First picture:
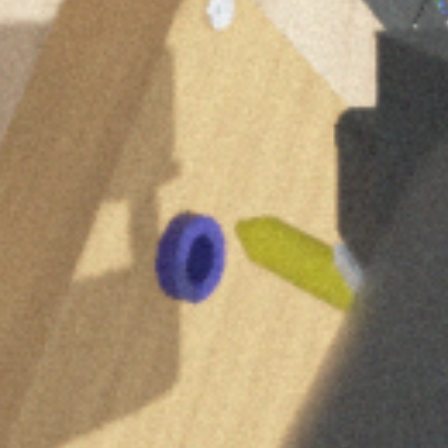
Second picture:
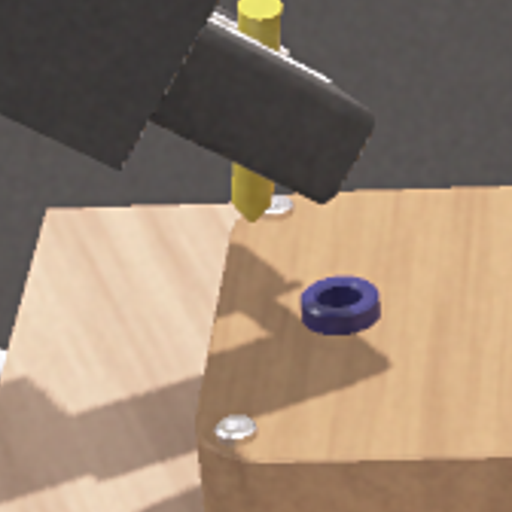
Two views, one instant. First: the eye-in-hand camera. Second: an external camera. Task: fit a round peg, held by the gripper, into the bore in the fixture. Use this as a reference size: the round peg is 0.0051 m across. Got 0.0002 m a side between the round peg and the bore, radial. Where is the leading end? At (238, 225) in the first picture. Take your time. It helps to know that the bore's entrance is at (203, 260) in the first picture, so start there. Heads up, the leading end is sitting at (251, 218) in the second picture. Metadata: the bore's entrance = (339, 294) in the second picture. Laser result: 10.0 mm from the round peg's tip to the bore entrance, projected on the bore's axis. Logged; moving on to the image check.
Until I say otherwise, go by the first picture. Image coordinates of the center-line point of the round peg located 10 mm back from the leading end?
(321, 270)
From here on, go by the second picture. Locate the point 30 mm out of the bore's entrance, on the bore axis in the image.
(320, 77)
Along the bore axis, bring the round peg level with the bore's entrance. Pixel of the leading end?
(258, 289)
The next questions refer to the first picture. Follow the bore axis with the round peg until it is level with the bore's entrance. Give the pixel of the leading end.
(162, 209)
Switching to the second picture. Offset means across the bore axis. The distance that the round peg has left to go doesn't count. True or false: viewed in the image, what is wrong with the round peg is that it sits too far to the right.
False
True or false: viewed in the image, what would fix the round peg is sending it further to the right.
True
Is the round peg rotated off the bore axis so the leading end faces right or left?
left
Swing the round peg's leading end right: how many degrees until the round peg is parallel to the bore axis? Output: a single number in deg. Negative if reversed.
5.9
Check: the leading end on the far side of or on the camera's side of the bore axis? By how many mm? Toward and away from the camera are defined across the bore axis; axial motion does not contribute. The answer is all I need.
3.1 mm to the far side
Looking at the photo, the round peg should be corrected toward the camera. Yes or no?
Yes
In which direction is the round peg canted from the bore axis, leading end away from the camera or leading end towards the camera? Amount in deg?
13.5 degrees away
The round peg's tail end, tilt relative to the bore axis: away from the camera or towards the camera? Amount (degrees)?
13.5 degrees towards
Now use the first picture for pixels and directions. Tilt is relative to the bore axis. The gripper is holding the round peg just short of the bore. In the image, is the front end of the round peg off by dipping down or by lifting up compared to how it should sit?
up
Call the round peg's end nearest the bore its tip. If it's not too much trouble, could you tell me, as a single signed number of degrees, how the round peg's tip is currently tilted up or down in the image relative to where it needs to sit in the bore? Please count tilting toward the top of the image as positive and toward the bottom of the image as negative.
+14.1°
